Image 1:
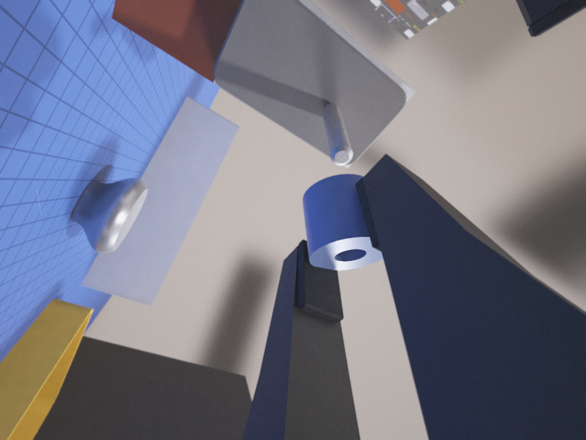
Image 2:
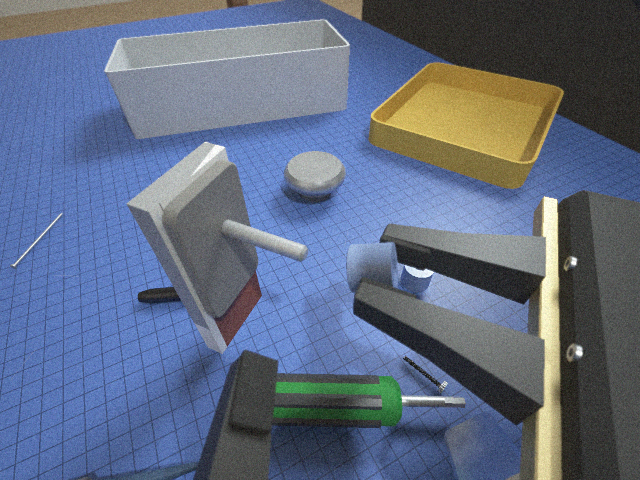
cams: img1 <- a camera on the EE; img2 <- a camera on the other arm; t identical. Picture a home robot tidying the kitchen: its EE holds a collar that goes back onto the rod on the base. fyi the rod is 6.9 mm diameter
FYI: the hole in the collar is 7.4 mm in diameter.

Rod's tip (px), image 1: (341, 157)
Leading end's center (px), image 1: (338, 196)
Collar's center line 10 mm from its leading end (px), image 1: (345, 230)
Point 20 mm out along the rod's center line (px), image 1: (351, 195)
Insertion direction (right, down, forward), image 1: [0.00, -0.65, 0.76]
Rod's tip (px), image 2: (305, 254)
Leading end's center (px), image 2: (352, 268)
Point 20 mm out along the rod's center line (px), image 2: (352, 271)
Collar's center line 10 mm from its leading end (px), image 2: (377, 267)
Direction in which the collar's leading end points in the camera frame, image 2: [-0.94, 0.05, 0.33]
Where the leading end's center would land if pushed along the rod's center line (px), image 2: (308, 253)
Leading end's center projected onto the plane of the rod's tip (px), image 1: (332, 160)
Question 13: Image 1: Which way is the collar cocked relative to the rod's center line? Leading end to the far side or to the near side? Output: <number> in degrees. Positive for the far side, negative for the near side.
-20
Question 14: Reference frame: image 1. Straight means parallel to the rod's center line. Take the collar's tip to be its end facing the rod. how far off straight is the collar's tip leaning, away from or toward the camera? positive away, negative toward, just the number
-20°
